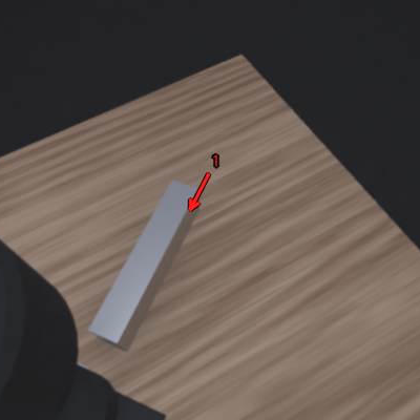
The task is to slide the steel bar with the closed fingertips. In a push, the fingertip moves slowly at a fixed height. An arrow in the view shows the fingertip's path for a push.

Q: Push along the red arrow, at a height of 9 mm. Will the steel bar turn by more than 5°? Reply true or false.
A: false
